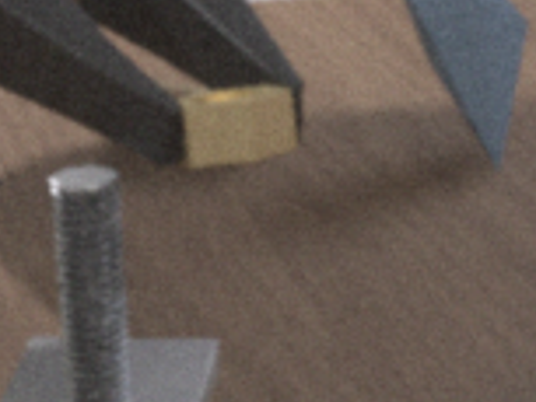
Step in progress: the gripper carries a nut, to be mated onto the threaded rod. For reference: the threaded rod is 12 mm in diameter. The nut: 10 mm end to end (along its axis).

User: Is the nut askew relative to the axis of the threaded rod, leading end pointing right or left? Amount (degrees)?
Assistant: Right, 5°

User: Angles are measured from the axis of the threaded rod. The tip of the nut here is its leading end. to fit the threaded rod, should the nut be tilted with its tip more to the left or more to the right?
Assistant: left

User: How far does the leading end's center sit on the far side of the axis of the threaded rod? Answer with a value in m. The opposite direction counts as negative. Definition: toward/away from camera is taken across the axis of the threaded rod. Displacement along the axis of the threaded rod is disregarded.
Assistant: 0.0006

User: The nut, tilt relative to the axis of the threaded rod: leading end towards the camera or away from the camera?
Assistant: Towards
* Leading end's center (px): [233, 156]
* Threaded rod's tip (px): [84, 176]
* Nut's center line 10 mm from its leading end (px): [225, 97]
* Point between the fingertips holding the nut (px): [237, 126]
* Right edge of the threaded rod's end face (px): [118, 175]
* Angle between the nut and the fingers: 72°
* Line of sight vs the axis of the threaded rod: 72°
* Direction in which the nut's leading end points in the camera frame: [0.12, 0.96, 0.24]
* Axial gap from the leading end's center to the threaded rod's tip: 0.0022 m
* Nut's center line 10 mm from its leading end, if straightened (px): [231, 99]
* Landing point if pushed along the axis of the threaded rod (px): [233, 168]
